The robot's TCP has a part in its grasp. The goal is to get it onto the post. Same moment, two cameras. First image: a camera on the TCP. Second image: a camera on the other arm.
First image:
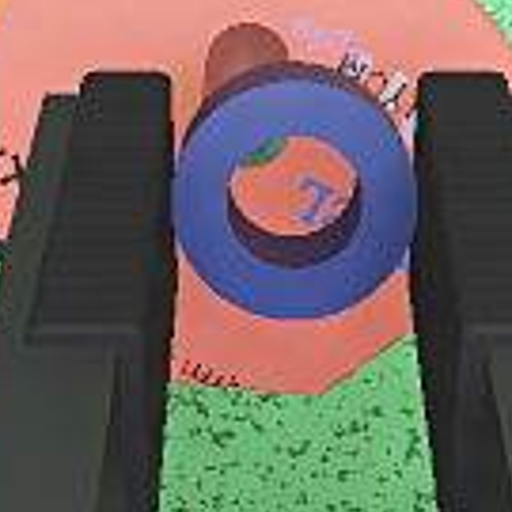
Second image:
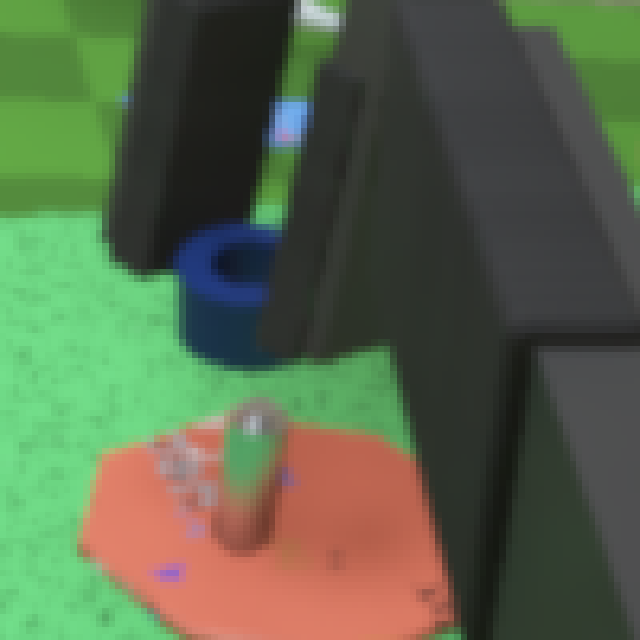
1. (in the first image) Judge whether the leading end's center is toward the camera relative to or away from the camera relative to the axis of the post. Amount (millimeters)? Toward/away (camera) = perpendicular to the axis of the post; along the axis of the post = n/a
0.5 mm away

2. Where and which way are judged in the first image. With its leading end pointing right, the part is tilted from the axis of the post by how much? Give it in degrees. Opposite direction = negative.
-1

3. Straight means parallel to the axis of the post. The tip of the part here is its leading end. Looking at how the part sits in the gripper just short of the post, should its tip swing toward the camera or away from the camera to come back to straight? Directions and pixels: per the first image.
Its tip should swing 8° toward the camera.

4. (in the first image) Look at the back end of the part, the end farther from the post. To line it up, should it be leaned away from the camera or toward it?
Away
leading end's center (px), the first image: x=292, y=173
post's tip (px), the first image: x=245, y=131
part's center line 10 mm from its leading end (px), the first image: x=294, y=198
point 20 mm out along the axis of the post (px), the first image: x=241, y=207
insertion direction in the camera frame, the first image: [0.00, -0.36, 0.93]
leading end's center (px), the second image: x=250, y=331
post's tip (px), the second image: x=261, y=406
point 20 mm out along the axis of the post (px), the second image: x=279, y=286
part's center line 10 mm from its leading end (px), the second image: x=251, y=273
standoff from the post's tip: 10.4 mm
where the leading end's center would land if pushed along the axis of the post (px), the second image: x=241, y=392
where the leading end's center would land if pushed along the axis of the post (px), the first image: x=291, y=136
